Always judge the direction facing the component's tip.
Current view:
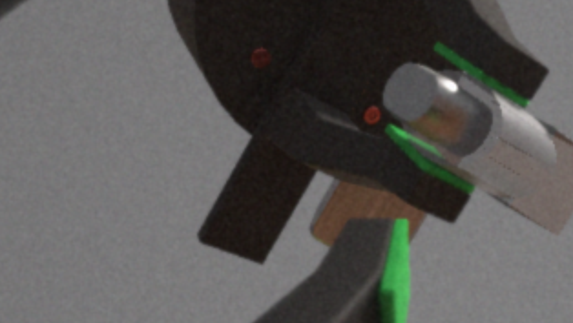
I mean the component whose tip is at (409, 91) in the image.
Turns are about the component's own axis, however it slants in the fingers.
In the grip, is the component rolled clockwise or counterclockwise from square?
counterclockwise
